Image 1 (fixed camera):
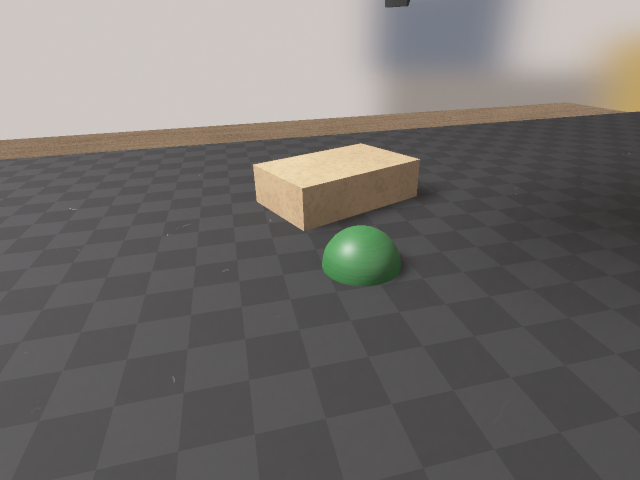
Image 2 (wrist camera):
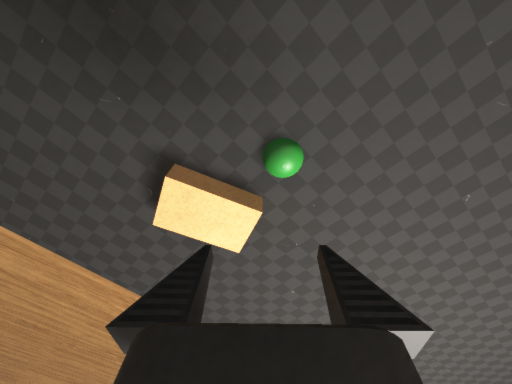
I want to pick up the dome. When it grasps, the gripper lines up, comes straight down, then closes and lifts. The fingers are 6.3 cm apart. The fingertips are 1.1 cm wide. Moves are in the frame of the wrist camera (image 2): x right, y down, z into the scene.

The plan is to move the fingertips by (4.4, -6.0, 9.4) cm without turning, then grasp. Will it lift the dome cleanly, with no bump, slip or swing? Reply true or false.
false

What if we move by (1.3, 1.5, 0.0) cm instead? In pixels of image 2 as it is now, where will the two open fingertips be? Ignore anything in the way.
(233, 277) and (339, 277)

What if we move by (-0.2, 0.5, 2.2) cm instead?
(215, 250) and (306, 250)

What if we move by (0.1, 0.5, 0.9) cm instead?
(215, 255) and (315, 255)

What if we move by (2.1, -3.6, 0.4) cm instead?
(246, 191) and (349, 191)
